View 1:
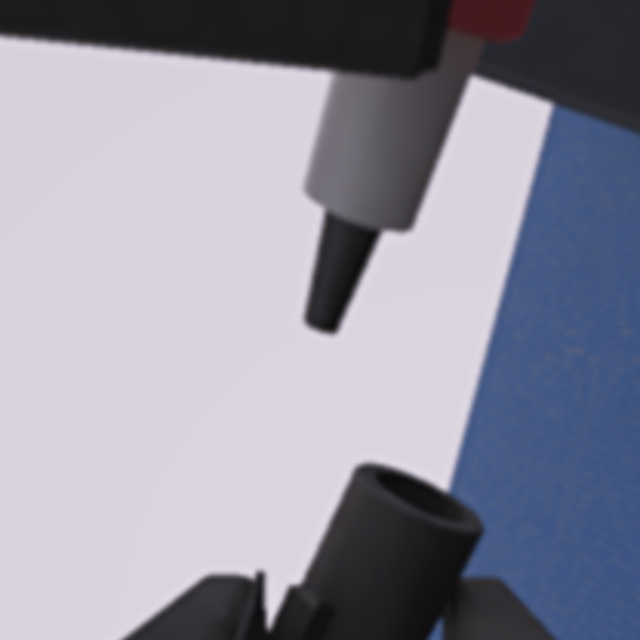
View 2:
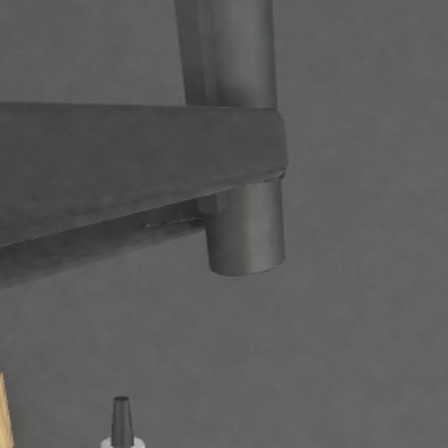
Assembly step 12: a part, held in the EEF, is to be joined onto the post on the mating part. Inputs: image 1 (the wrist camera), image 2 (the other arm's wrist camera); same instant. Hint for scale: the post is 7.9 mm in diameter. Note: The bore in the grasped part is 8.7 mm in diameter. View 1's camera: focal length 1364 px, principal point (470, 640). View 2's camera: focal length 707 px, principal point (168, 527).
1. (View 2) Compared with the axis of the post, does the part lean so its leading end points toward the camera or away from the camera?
away
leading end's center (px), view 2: (247, 263)
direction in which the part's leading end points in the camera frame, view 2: [0.15, 0.79, 0.59]
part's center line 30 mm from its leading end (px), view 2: (228, 41)
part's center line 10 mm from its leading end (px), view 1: (371, 597)
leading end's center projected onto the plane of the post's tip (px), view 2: (240, 374)
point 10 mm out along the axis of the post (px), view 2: (119, 335)

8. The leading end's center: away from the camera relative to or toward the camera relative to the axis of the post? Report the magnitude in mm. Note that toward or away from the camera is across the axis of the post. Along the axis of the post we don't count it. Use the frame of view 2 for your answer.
away, 13.6 mm

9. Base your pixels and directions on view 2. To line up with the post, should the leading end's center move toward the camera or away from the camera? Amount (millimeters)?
toward, 13.6 mm

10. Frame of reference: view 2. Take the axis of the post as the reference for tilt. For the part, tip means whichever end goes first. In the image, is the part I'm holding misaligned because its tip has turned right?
Yes

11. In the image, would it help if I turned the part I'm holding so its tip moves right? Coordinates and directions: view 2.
No
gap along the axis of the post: 18.4 mm
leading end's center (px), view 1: (421, 496)
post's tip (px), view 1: (320, 326)
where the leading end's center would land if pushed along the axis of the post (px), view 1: (499, 293)
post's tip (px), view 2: (121, 398)
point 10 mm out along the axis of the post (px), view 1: (276, 463)
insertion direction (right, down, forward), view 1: [0.35, -0.80, -0.49]
